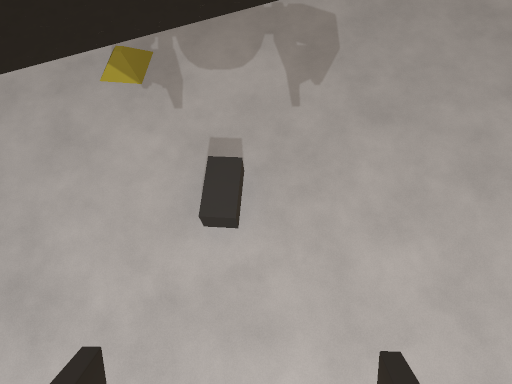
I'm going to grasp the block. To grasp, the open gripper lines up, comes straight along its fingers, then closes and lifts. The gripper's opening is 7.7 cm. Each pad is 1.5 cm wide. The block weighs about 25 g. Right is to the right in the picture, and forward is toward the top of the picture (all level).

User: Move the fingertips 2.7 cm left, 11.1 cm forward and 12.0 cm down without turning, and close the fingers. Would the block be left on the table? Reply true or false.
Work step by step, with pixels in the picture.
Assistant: Open fingertips: [168, 197] and [272, 196]
Their height above the table: 1.7 cm
Way in: clear.
The fingers overlap it by 1.0 cm from their tips.
Width at the pads: 2.7 cm
Once gripped, the pads press on it head-on.
Weight: about 25 g
Center of mass: [223, 191]
The pads can hold that.
Answer: false

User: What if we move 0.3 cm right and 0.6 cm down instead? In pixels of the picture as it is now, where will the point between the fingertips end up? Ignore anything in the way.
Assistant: [251, 371]

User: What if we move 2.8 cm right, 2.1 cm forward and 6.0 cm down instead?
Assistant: [312, 317]

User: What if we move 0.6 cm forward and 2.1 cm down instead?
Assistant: [244, 351]

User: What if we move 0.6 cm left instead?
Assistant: [216, 371]

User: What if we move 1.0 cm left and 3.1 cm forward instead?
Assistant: [210, 262]
